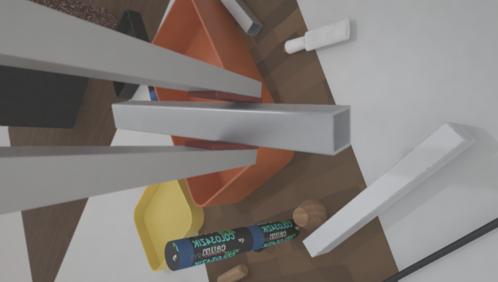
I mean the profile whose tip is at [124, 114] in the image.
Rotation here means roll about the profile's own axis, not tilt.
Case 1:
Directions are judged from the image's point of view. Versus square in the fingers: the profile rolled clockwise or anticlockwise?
Anticlockwise

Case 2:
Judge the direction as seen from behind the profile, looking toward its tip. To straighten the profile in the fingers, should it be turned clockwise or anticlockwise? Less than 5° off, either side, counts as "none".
Clockwise
